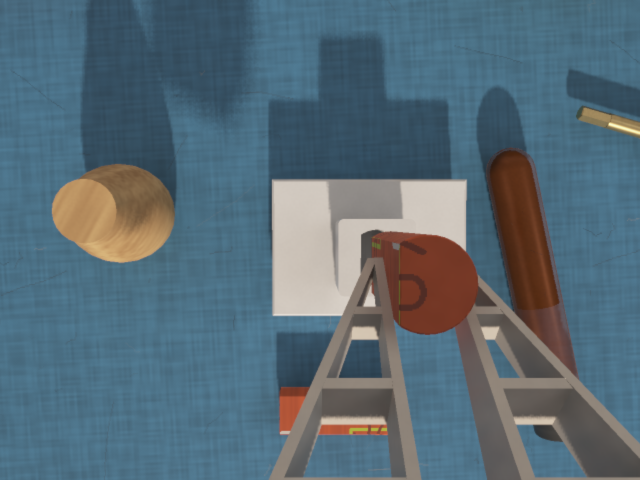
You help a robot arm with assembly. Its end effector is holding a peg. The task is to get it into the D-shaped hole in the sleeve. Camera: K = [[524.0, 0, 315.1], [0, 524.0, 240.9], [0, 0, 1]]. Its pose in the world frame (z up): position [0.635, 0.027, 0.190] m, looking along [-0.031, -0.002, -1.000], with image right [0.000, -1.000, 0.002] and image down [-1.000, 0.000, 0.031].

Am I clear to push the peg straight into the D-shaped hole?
Yes. It's lined up and straight, so push it straight in.
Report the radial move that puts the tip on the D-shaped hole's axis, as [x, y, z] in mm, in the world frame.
[0.0, 0.0, 0.0]
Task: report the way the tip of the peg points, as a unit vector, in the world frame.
[0.00, 0.00, -1.00]
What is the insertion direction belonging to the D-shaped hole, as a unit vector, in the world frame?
[0.00, 0.00, -1.00]
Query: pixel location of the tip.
[390, 264]
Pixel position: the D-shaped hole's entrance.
[377, 257]
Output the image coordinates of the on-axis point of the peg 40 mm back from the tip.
[426, 283]
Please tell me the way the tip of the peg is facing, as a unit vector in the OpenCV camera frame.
[0.00, -0.03, 1.00]
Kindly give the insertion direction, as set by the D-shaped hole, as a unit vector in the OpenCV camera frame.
[0.00, -0.03, 1.00]
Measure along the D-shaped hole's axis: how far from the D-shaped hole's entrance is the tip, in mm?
Unclear from nearly end-on: about 19 to 35 mm. A side view would help.
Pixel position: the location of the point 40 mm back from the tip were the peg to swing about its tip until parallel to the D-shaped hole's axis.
[426, 283]
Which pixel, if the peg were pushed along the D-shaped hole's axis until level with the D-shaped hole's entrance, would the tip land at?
[377, 257]
